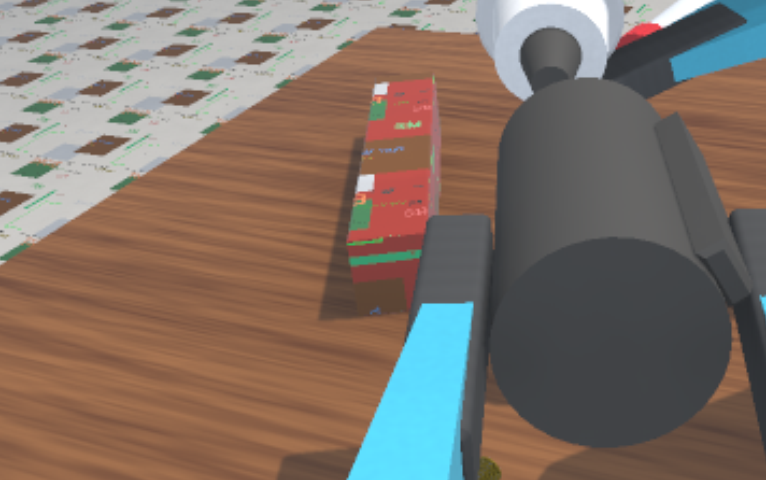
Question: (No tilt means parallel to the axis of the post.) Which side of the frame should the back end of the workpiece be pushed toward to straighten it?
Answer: Left
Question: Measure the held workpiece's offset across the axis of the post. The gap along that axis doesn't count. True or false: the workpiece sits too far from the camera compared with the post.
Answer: True
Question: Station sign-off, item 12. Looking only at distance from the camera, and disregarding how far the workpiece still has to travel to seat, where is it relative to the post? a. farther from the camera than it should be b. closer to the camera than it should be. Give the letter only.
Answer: a
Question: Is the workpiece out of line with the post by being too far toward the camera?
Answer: No
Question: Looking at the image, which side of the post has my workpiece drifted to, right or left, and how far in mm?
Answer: Right, 3 mm
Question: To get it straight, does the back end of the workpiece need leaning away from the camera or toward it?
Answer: Away from the camera
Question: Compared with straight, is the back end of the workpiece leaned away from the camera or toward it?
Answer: Toward the camera
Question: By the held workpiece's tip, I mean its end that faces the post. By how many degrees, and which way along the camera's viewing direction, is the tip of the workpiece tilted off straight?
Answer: 6° away from the camera
